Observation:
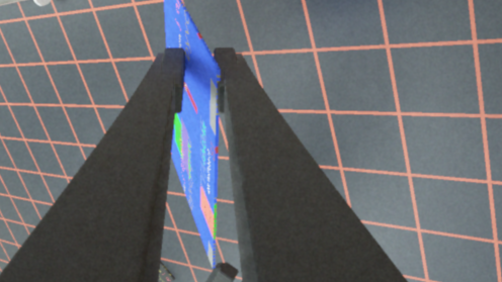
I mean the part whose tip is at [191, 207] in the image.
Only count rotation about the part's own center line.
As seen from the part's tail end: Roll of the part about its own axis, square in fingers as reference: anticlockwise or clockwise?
Anticlockwise
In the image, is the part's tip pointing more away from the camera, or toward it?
Away
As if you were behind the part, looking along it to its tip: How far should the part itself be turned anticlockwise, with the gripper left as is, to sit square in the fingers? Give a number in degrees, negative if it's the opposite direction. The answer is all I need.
-17
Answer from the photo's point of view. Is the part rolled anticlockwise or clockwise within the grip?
Anticlockwise
